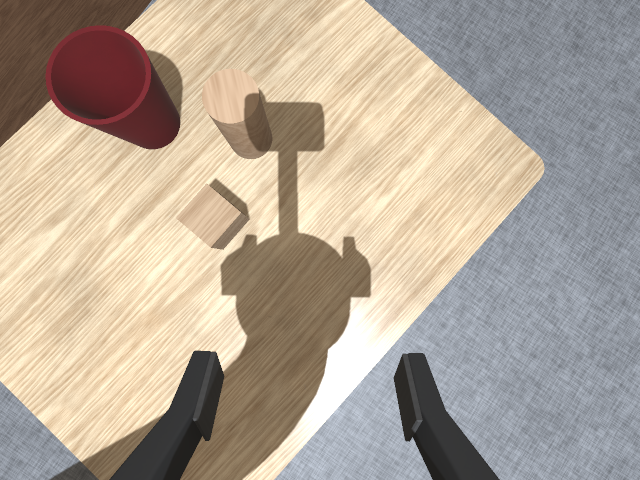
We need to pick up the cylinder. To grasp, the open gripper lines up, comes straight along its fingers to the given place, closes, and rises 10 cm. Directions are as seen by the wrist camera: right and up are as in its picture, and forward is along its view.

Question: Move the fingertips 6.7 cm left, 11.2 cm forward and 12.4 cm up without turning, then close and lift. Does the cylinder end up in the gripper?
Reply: No

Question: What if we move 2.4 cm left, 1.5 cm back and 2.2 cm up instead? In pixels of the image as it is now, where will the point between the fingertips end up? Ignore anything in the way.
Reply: [237, 316]

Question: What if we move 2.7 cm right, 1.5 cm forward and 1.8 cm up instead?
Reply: [373, 310]

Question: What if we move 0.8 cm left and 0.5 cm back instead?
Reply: [287, 369]

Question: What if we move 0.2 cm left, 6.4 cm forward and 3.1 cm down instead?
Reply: [308, 376]

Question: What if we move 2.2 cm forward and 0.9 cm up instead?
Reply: [311, 327]

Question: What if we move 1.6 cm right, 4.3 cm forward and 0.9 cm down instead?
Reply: [343, 349]

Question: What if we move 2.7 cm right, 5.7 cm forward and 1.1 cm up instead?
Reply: [361, 305]
